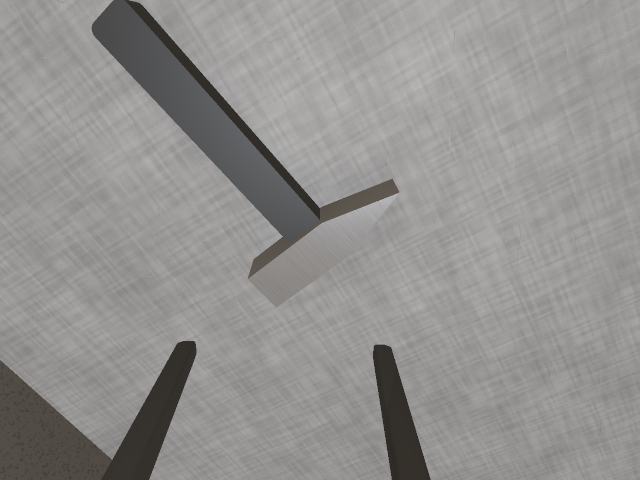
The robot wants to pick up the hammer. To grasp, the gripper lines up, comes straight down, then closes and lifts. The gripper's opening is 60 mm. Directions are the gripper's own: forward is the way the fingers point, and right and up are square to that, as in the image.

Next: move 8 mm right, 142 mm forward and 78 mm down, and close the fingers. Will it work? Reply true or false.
false

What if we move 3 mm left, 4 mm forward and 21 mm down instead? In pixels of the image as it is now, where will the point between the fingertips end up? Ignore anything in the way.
(278, 388)

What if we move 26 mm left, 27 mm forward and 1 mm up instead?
(224, 302)

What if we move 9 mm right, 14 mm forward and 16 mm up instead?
(312, 288)
